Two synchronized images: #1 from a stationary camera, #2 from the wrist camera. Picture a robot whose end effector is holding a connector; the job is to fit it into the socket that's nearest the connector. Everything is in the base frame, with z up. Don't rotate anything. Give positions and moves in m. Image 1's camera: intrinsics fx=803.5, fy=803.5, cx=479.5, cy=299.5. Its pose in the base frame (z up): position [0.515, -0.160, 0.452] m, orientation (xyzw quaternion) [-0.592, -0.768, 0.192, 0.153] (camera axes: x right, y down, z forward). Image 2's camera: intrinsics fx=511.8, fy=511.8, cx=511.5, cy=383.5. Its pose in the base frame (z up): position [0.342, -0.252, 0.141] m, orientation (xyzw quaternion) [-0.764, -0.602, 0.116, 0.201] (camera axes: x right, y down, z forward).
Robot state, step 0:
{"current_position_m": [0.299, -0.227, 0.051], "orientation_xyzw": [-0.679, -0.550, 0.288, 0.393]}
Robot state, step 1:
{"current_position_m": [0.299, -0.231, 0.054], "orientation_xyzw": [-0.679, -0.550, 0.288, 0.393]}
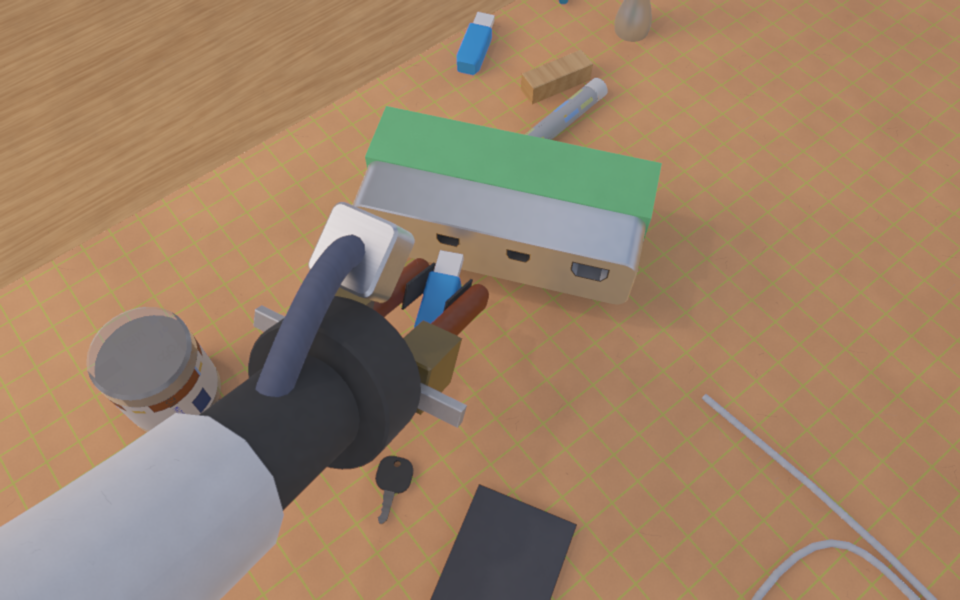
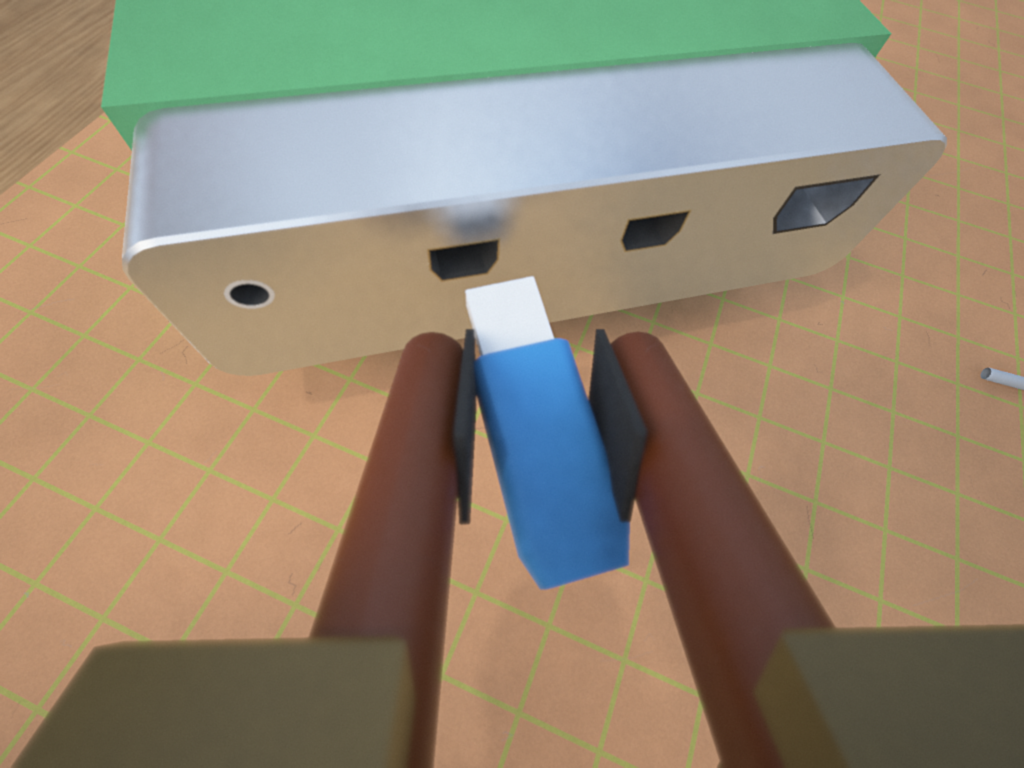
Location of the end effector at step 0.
[0.299, -0.227, 0.051]
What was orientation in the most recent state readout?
[-0.679, -0.550, 0.288, 0.393]
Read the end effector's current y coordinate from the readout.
-0.231
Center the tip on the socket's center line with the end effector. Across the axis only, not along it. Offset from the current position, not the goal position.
[0.000, -0.005, 0.001]
